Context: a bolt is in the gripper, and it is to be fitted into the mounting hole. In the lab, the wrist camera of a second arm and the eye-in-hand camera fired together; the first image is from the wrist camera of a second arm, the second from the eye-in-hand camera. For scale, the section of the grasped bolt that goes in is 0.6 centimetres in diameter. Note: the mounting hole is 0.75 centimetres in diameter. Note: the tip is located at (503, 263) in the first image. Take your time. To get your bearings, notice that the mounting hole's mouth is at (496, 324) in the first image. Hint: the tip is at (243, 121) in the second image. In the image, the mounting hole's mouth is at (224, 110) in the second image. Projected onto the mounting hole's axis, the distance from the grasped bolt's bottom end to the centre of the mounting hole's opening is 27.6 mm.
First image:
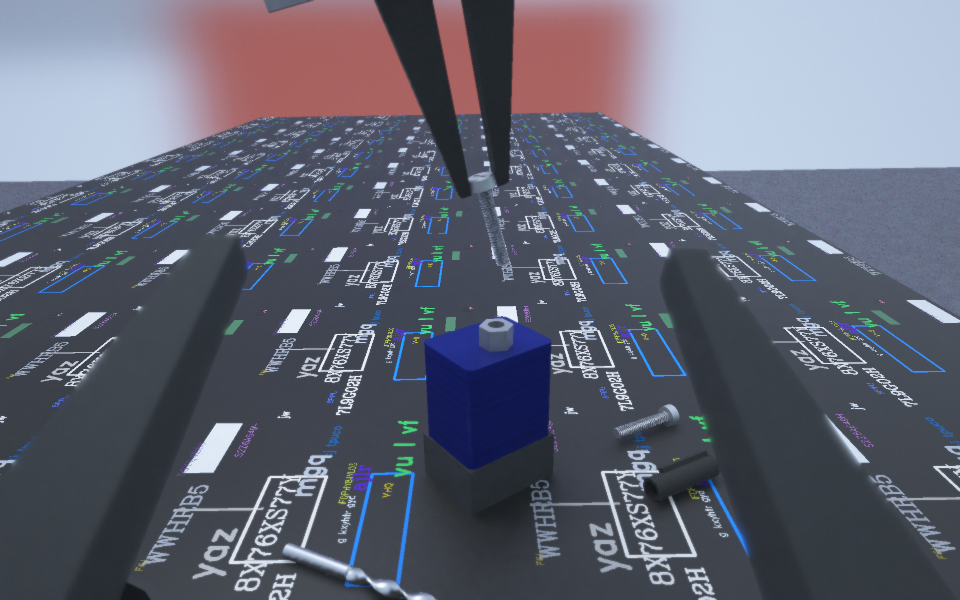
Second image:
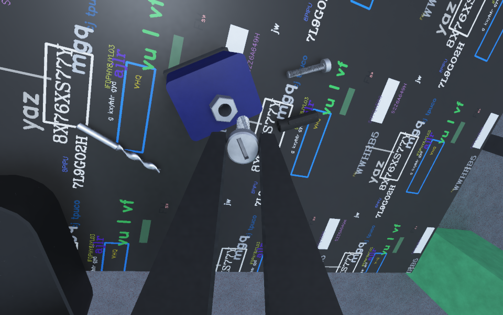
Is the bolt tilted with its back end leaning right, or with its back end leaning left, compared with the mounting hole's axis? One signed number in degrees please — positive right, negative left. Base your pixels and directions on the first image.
-14

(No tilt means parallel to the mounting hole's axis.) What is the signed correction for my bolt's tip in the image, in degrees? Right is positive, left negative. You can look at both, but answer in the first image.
-14°
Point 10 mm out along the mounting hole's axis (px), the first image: (496, 303)
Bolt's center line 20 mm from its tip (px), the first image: (491, 219)
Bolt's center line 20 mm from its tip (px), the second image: (242, 133)
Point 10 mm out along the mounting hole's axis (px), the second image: (228, 114)
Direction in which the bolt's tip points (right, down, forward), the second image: [-0.03, -0.36, 0.93]
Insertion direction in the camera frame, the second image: [-0.27, -0.38, 0.89]
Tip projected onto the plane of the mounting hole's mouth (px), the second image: (231, 108)
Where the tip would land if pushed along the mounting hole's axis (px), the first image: (503, 322)
